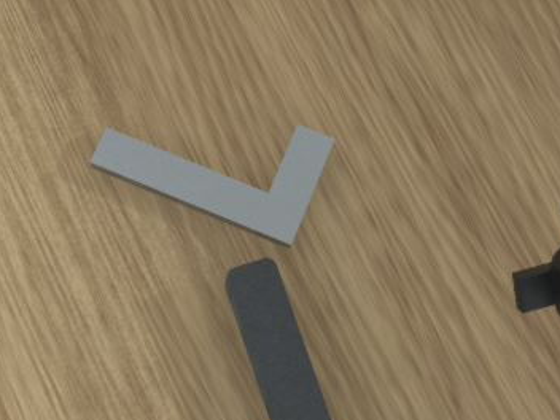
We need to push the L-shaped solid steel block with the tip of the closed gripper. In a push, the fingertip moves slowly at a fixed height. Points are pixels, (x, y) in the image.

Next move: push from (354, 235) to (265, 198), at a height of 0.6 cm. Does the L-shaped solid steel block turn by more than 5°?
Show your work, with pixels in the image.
In the image, it goes mostly left.
The center of mass is at (224, 182).
The push's line passes through the center of mass.
Pushing left, through the center of mass, slides it with almost no turn.
Answer: No
